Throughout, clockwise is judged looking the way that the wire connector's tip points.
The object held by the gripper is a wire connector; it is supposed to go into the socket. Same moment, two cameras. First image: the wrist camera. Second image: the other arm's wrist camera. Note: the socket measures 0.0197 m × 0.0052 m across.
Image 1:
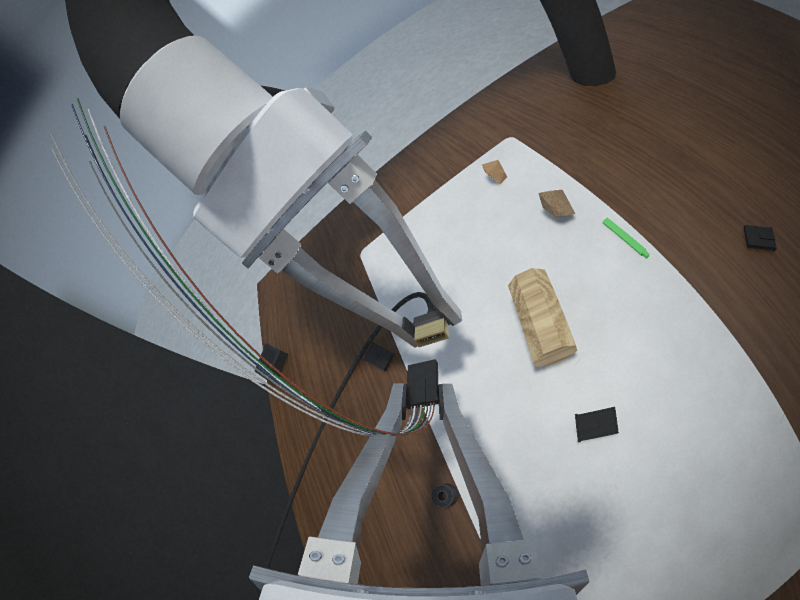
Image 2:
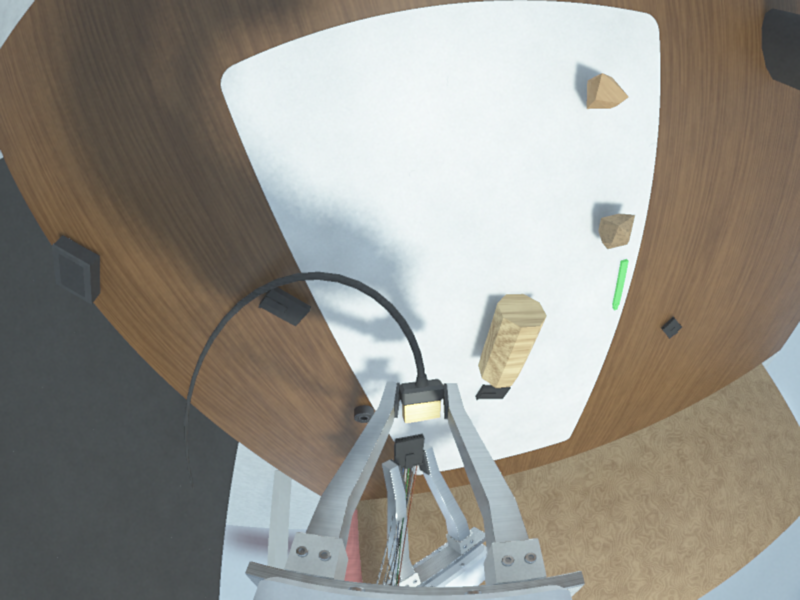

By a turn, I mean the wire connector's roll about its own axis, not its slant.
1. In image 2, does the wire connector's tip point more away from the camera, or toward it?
toward
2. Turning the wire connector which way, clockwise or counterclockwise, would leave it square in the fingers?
clockwise
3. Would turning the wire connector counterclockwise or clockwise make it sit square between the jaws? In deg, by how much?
21° clockwise
